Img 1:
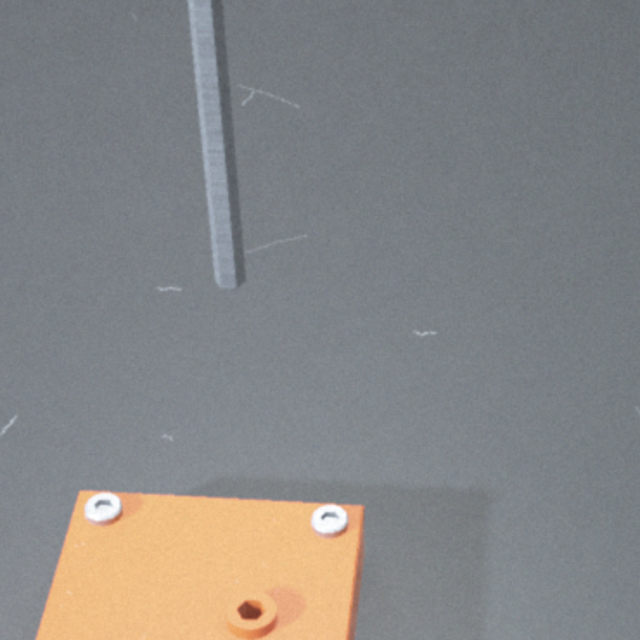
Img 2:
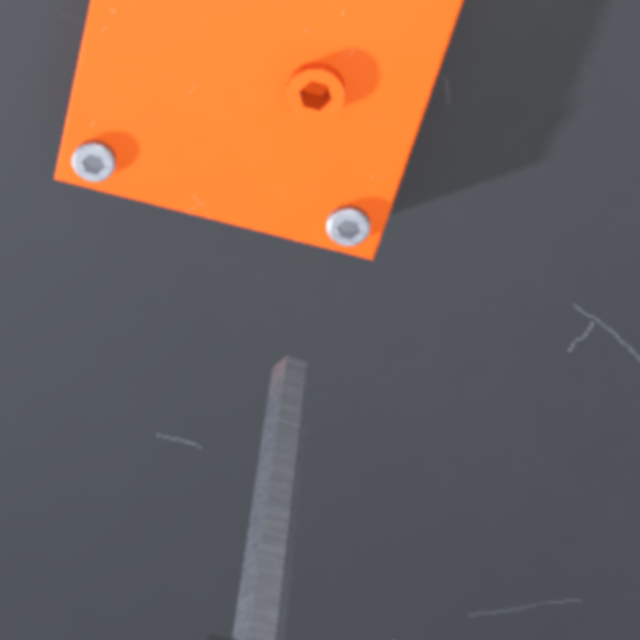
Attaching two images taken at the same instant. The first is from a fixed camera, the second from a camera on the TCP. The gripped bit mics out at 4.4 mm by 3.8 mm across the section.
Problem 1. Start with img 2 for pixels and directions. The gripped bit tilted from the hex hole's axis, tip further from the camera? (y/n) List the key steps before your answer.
If it were straight, the gripped bit would be seen about 35° from end-on
It's seen about 33° from end-on
Its back end leans 35 - 33 = 2° nearer to the camera, so its tip points further from the camera
Answer: yes
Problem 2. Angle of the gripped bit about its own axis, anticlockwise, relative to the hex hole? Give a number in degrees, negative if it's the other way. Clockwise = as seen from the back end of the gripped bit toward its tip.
0
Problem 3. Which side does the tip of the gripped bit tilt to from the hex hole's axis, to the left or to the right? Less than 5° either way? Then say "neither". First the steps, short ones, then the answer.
Tip at (292, 371)
30 mm back along its center line: (269, 554)
If it were straight, that would be at (275, 564)
The difference has a component of 7.2 px to the left
At about 11.17 px/mm, that's 7.2 / 11.17 = 0.6 mm
Its back end leans asin(0.6 / 30) = 1° that way, so its tip points to the right
Answer: neither
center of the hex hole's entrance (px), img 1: (251, 610)
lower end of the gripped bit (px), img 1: (230, 282)
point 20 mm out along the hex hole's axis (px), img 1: (245, 525)
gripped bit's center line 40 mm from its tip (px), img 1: (207, 28)
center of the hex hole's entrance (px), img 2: (315, 95)
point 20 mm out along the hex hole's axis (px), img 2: (309, 159)
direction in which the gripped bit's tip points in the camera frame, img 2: [0.12, -0.50, 0.86]
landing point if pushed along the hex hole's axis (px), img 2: (316, 96)
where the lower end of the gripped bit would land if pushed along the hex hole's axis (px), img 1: (251, 610)
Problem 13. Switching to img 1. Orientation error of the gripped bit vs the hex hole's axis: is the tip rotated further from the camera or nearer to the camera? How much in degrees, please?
nearer, 2°
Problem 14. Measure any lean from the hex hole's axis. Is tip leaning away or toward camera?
toward
